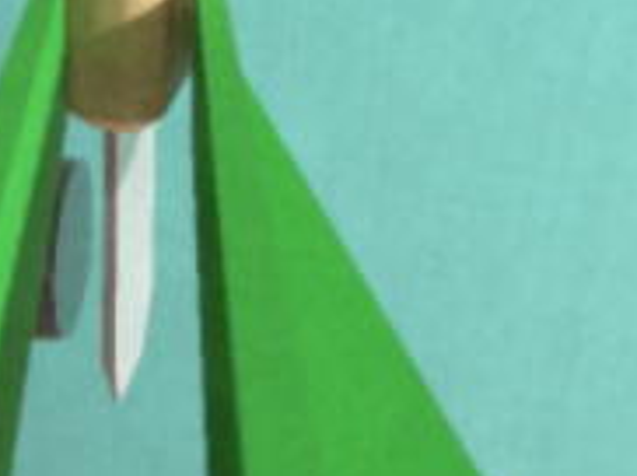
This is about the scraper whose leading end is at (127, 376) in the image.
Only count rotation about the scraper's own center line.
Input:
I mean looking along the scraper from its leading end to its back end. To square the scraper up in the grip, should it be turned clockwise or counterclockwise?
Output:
Clockwise
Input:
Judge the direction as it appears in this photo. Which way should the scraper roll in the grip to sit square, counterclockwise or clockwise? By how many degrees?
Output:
Counterclockwise, 14°
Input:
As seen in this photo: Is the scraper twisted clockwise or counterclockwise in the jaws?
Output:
Clockwise
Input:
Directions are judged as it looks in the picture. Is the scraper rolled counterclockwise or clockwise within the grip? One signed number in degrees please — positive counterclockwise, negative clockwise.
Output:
-14
